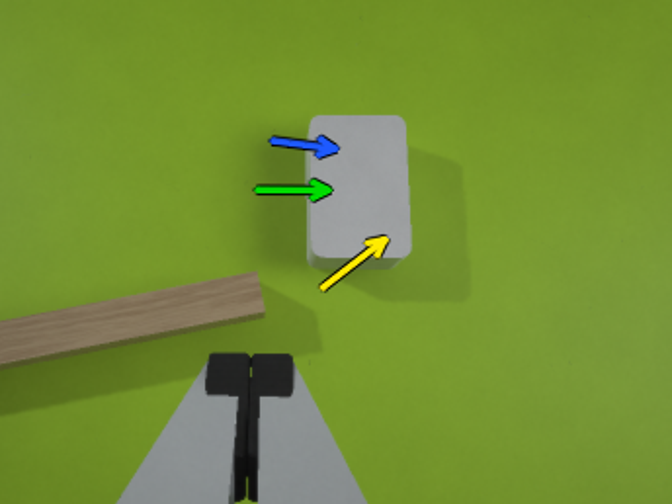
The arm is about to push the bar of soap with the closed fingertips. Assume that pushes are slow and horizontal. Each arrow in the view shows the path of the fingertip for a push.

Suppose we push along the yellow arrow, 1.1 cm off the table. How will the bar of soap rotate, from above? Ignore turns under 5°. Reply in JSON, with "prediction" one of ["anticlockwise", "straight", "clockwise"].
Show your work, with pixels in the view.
The push goes from (322, 287) to (384, 239).
In the view, it goes mostly right.
The center of mass is at (355, 193).
The push's line passes below the center of mass.
Pushing right, below the center of mass, turns it counterclockwise.
Answer: {"prediction": "anticlockwise"}
